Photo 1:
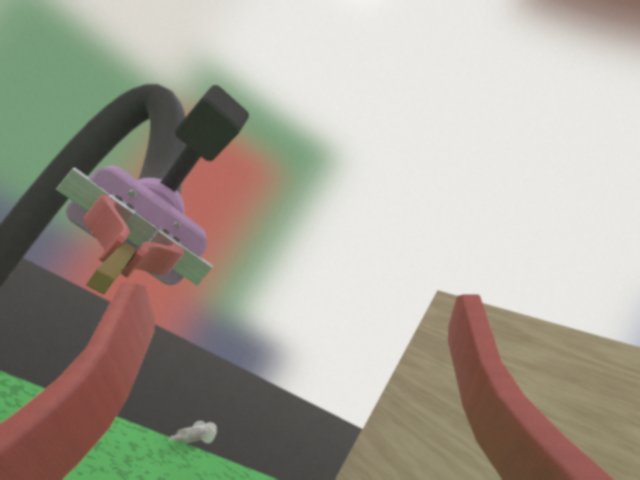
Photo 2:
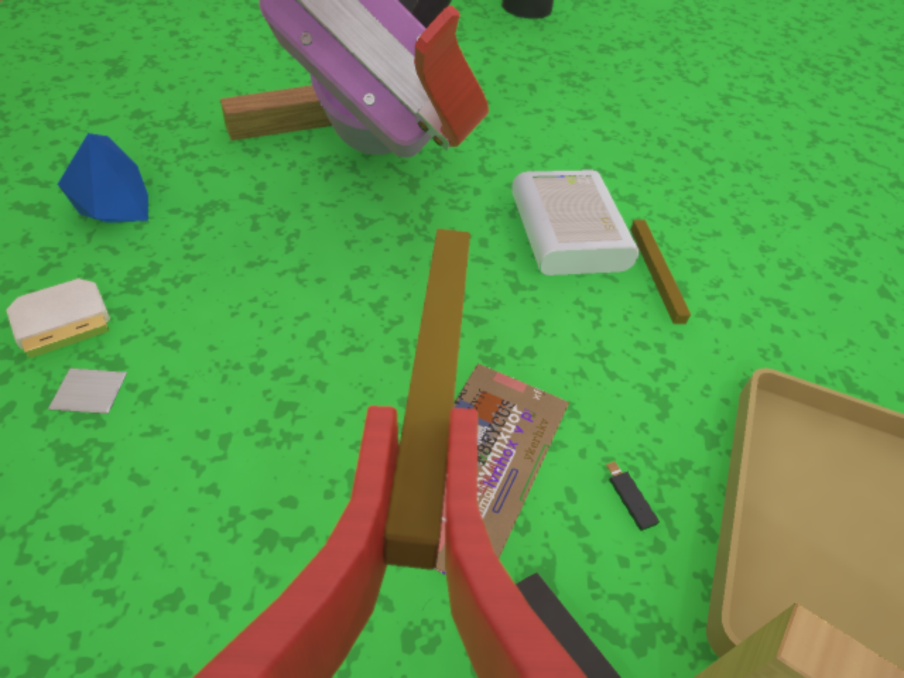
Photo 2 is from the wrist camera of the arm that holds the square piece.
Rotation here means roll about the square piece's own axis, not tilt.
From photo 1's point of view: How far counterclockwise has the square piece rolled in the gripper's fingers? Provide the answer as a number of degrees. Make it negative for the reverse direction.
+5
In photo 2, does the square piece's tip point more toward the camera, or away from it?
away
